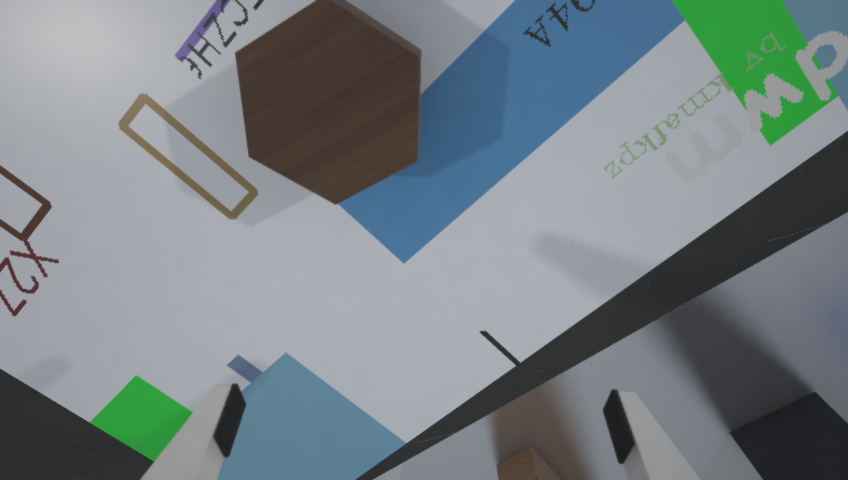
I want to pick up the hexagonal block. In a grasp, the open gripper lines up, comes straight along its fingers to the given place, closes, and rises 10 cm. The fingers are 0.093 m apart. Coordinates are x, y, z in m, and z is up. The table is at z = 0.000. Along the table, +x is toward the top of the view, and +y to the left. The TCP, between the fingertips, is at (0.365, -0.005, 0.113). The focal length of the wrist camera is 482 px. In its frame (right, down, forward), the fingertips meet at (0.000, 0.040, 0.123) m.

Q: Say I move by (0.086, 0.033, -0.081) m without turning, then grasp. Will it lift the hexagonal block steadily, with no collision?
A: No.

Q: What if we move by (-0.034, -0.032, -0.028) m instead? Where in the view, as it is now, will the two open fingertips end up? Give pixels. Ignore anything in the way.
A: (381, 411) and (657, 415)

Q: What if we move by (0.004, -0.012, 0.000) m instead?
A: (286, 382) and (655, 388)
